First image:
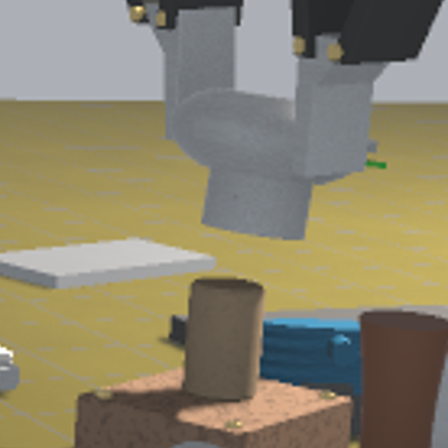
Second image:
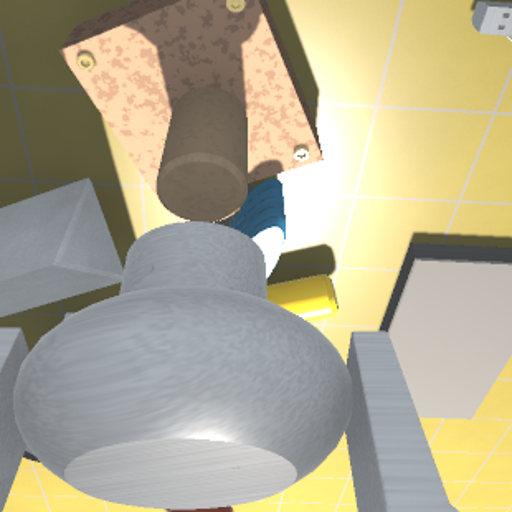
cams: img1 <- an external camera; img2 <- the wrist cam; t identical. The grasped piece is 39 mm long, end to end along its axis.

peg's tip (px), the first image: [228, 283]
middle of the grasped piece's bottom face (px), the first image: [252, 231]
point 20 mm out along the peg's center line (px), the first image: [233, 215]
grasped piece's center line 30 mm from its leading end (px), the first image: [269, 129]
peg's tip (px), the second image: [201, 193]
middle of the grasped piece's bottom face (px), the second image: [196, 264]
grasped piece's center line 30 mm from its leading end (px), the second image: [186, 414]
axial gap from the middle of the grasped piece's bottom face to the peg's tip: 15.2 mm
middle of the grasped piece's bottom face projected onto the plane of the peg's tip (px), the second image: [201, 214]
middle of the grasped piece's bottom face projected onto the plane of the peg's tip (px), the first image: [248, 282]
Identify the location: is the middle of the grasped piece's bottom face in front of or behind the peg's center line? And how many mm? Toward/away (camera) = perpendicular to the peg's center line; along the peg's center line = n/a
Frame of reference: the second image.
behind, 6.9 mm
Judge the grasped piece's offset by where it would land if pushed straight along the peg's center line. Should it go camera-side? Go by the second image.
Yes.
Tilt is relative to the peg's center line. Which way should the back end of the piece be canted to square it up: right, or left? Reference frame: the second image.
It should be canted left.
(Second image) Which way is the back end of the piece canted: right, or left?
It's canted right.
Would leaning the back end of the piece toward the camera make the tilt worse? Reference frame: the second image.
No
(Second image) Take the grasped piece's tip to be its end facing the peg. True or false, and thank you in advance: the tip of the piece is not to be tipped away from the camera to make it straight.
False
